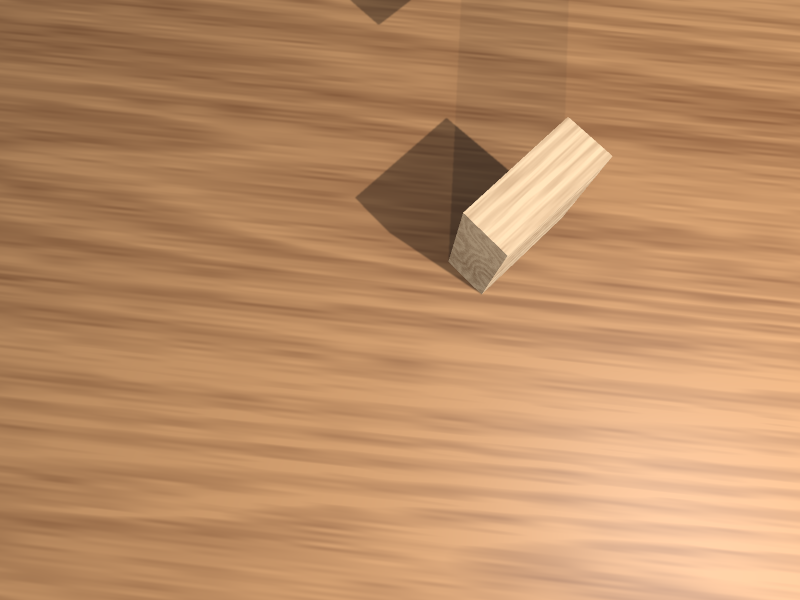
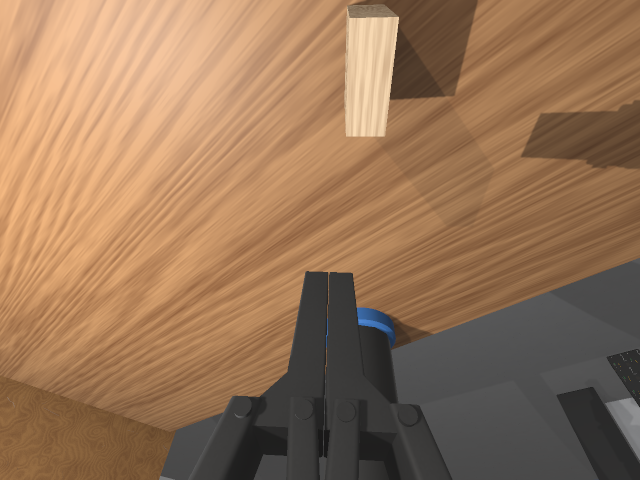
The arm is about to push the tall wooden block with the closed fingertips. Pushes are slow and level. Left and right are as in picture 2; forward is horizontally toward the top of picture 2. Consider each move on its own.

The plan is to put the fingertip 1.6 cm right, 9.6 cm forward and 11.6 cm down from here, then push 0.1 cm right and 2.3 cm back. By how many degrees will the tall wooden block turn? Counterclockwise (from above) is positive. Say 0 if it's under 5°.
0

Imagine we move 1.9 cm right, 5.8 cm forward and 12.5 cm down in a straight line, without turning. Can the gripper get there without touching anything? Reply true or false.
false

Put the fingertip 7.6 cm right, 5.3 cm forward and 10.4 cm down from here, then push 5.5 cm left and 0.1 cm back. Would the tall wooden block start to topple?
Yes

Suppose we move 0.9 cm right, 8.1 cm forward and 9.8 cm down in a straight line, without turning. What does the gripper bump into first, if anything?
The tall wooden block

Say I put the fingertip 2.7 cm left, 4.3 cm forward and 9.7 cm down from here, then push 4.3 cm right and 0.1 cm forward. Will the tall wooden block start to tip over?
Yes.

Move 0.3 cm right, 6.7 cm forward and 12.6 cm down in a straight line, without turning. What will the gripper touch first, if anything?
The tall wooden block

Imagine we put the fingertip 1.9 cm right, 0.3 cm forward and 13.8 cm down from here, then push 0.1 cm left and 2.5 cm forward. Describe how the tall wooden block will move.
It slides along with almost no turn.

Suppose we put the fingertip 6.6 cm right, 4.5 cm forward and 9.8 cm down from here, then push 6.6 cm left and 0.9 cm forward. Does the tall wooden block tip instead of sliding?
Yes.
